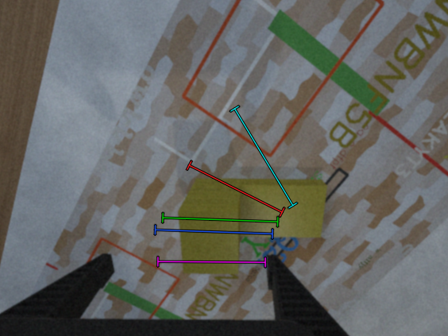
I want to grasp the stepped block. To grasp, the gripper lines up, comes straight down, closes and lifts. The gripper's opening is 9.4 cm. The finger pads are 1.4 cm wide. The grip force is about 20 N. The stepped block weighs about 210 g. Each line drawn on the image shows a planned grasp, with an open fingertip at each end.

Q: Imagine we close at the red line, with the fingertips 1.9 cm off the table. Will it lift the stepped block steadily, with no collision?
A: No.
